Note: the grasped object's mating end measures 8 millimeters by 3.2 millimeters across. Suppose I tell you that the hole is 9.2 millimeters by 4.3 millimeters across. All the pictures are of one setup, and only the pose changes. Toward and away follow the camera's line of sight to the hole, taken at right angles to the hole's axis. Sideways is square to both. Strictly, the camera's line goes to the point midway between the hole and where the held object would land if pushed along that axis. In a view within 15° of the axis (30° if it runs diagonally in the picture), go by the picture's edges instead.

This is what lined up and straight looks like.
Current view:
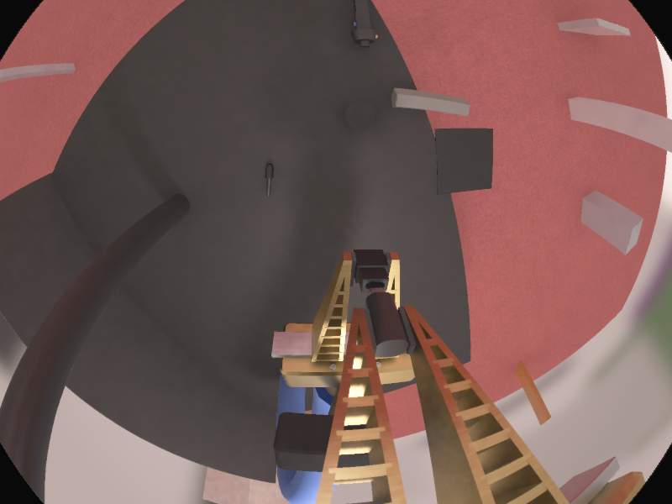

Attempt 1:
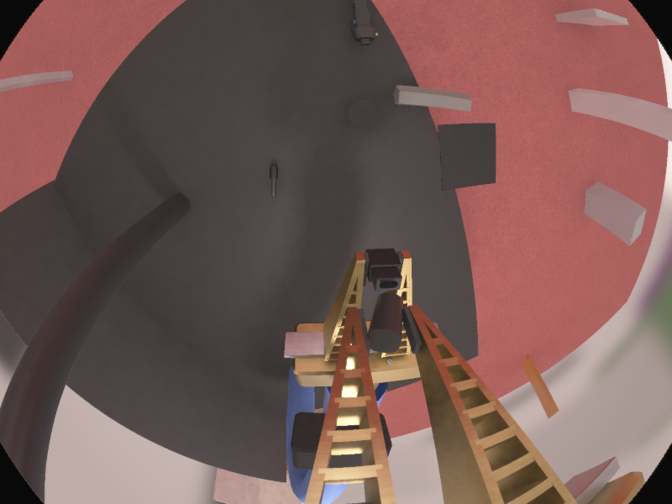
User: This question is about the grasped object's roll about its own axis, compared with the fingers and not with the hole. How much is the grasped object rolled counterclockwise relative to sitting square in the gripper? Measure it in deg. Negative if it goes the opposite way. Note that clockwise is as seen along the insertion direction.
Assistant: -2
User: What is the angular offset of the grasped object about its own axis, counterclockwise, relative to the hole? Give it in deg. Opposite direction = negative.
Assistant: -2
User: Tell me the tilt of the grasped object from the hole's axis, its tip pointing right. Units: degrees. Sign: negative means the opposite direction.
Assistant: 12
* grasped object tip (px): (390, 295)
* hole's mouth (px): (388, 284)

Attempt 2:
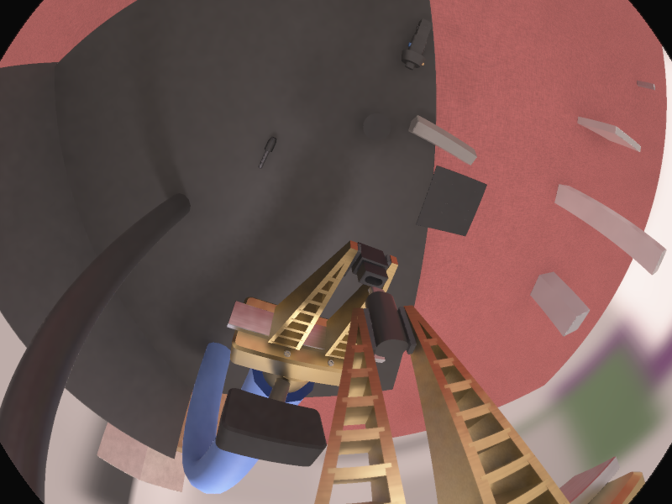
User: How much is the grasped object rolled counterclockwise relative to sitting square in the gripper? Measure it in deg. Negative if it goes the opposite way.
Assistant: -22
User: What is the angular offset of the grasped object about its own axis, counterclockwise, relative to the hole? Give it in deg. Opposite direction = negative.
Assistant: 0
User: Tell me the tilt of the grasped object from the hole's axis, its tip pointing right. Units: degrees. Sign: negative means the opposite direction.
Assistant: 0
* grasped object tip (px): (376, 290)
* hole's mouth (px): (373, 281)

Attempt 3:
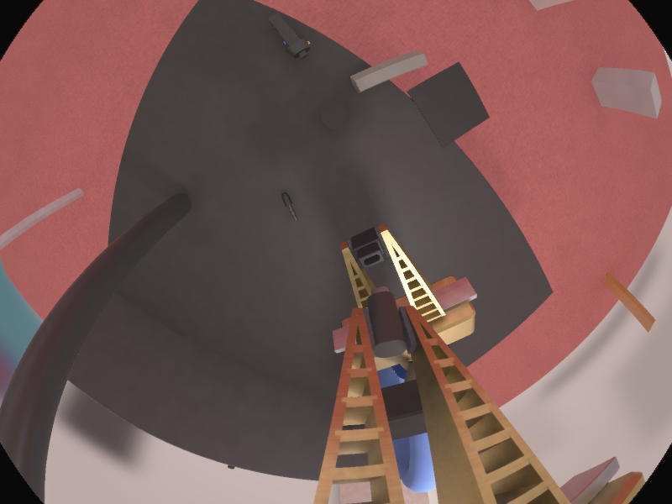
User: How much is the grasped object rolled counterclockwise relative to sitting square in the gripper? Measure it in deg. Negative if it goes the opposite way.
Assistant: 16
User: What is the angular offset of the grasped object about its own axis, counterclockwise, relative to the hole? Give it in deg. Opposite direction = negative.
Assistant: -11
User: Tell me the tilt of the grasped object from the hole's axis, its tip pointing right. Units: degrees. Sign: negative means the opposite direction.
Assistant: 3
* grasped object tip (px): (378, 290)
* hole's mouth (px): (371, 260)

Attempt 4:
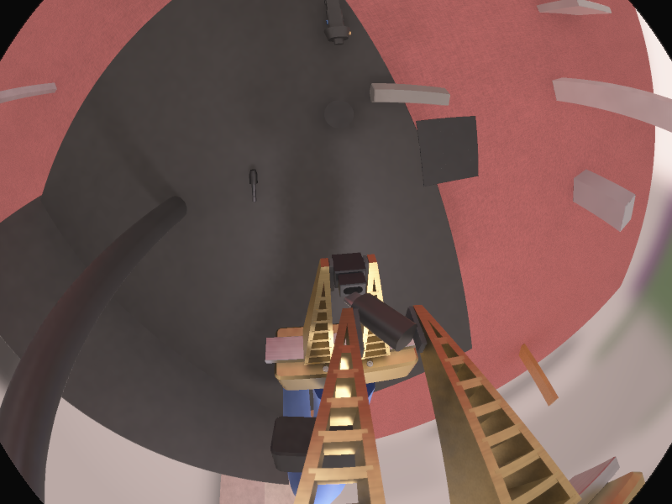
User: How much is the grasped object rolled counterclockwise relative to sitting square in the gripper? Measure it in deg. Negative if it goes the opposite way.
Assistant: 4
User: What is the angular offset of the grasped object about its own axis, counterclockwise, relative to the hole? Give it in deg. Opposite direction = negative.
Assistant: -2
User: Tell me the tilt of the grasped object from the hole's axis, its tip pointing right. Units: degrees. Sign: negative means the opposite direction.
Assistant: -32
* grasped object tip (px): (350, 296)
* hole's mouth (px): (353, 290)

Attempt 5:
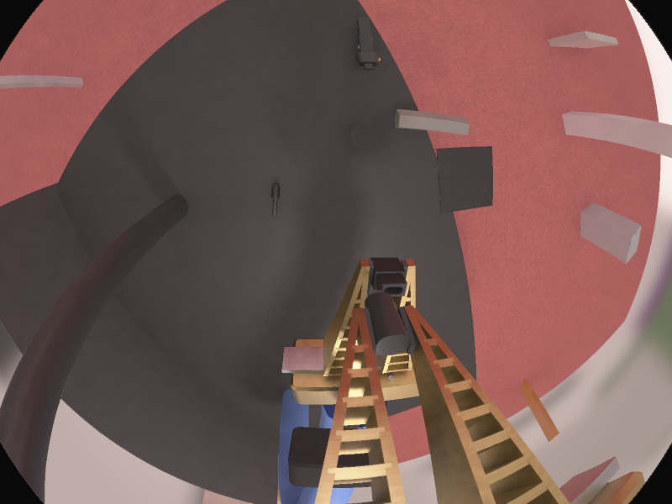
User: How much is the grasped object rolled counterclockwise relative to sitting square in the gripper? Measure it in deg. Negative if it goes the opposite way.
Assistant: 5
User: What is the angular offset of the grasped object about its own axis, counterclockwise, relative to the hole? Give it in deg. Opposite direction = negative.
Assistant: 5
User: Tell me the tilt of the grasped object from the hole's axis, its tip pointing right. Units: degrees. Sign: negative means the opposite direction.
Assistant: -1
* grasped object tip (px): (375, 293)
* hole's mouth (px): (393, 290)

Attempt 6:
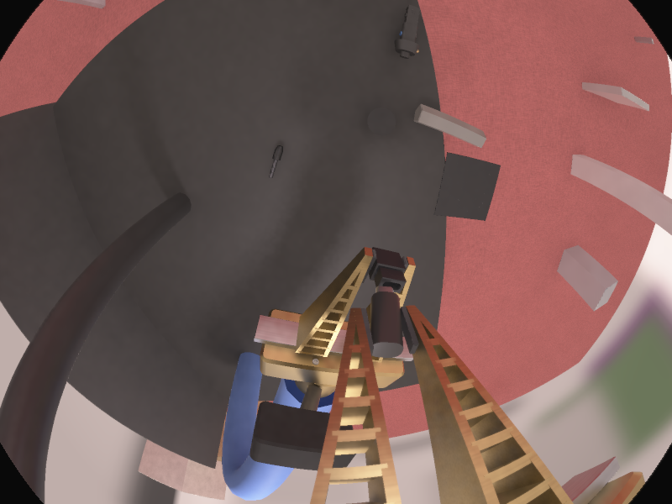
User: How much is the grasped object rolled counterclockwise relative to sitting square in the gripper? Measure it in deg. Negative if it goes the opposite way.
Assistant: 0
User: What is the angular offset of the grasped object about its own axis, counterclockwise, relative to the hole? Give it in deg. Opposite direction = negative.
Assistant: 14
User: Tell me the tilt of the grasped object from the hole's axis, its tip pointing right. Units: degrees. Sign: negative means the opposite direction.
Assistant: 9
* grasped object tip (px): (384, 288)
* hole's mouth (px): (391, 286)
